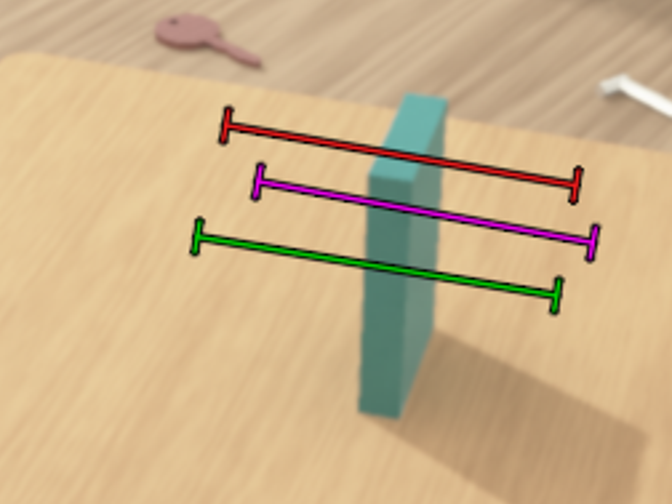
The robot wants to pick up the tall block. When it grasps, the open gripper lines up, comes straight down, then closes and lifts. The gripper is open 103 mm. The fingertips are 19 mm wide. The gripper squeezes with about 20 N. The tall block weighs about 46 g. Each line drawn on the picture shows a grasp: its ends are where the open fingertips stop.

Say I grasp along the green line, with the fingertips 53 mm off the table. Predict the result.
It's held firmly, and lifts cleanly.
